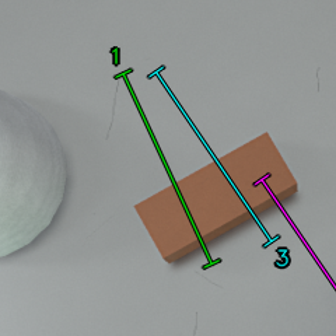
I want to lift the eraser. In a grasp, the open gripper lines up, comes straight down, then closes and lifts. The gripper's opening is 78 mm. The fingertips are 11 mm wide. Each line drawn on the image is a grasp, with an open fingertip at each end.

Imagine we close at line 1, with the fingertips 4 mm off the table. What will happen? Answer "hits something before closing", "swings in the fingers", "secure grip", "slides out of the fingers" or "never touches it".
secure grip
